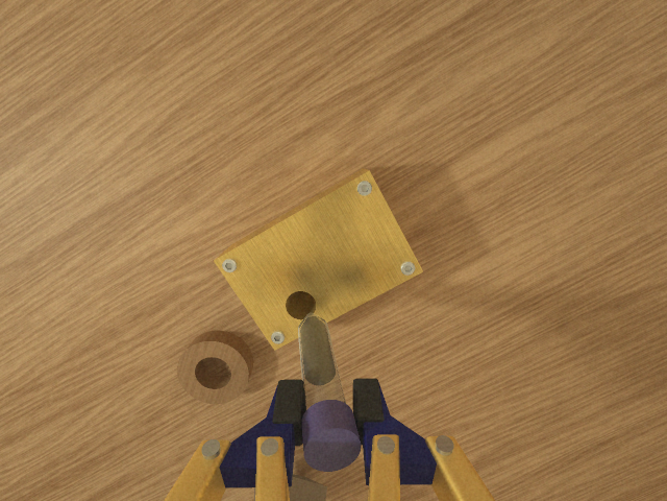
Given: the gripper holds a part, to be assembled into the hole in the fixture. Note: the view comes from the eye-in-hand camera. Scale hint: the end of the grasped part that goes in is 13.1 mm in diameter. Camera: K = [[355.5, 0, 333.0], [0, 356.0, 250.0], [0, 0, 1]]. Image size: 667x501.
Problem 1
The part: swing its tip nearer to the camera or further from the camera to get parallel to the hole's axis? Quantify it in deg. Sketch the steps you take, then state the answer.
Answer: Tip at (310, 315)
50 mm back along its center line: (323, 394)
If it were straight, that would be at (302, 382)
The difference has a component of 10.4 px further from the camera
At about 2.71 px/mm, that's 10.4 / 2.71 = 3.8 mm
Its rear end leans asin(3.8 / 50) = 4° that way, so its tip points nearer to the camera
So: 4° further

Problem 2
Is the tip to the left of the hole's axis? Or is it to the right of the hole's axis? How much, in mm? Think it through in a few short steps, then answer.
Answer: Tip at (310, 315), hole at (300, 305)
Gap along the axis ≈ 5.9 mm
Pushed straight in, it lands at (311, 310)
Its miss has a component of 11.3 px to the right
Scale that way ≈ 2.13 px/mm
Offset = 11.3 / 2.13 = 5.3 mm
So: 5.3 mm right

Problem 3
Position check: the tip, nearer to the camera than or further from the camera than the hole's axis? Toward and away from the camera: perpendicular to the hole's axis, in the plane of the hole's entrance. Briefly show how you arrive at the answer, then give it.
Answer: Tip at (310, 315), hole at (300, 305)
Gap along the axis ≈ 5.9 mm
Pushed straight in, it lands at (311, 310)
Its miss has a component of 2.9 px further from the camera
Scale that way ≈ 1.97 px/mm
Offset = 2.9 / 1.97 = 1.5 mm
So: Further
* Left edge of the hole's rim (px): (285, 303)
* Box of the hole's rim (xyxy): [285, 291, 316, 319]
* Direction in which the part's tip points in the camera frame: [-0.14, -0.34, 0.93]
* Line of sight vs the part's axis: 31°
